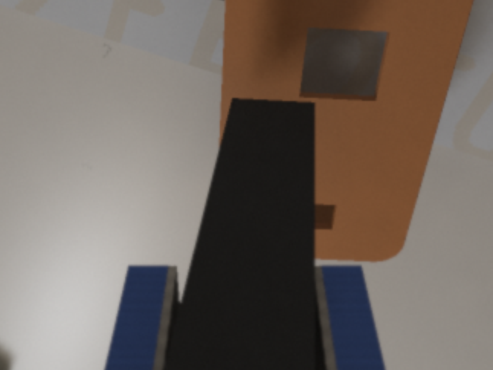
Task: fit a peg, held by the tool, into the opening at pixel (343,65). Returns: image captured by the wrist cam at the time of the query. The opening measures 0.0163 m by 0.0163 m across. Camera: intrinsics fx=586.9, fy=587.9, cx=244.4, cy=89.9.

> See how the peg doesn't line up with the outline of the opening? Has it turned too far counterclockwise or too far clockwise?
counterclockwise
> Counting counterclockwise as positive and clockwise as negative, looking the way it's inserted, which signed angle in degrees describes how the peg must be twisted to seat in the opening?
-3.5°
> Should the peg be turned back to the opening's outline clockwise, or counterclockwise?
clockwise
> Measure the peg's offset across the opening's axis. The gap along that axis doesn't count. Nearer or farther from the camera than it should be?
farther
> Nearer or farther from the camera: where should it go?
nearer
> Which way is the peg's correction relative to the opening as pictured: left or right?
Right
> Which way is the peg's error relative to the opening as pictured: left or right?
Left
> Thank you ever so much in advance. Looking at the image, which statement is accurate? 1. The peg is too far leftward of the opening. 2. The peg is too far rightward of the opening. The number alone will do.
1
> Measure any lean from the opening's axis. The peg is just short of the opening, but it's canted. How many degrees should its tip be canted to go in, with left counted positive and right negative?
+5.0°
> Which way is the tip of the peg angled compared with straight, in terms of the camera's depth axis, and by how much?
Away from the camera, 4.0°
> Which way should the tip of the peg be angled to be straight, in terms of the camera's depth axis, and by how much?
Toward the camera, 4.0°
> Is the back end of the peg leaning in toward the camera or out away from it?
toward
